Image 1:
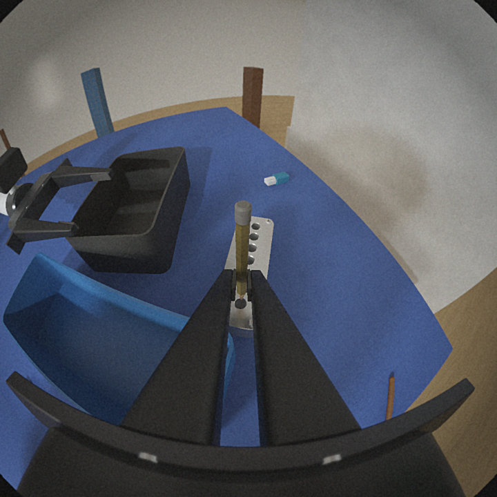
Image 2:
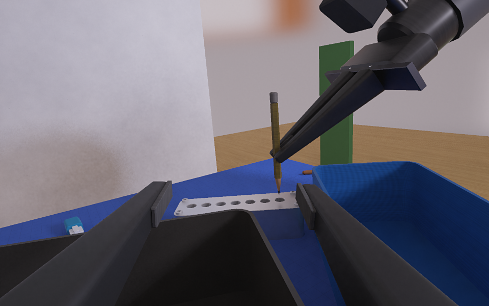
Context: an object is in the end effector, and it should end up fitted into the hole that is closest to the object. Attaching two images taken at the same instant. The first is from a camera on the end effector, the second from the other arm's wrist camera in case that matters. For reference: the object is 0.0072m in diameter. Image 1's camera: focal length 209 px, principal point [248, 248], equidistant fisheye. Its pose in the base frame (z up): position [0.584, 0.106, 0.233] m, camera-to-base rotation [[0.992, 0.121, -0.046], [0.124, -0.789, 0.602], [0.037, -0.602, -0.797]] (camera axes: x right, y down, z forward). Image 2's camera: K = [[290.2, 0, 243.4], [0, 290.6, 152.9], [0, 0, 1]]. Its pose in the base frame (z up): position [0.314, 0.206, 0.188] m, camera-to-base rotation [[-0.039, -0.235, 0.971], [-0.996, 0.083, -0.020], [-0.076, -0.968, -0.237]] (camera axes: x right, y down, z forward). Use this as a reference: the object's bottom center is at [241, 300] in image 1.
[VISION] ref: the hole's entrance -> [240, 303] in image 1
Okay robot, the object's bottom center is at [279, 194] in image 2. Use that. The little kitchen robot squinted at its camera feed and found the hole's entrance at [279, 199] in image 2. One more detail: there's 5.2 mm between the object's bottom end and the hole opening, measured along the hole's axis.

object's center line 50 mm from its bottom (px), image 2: [276, 143]
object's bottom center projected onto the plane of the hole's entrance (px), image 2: [279, 199]
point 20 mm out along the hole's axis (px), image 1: [240, 293]

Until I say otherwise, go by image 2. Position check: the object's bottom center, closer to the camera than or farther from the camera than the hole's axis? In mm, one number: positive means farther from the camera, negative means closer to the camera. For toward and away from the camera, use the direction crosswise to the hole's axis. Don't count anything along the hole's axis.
1
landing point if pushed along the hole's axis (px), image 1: [241, 303]

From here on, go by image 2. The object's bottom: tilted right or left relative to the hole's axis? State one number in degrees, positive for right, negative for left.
0
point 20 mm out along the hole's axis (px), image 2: [278, 180]
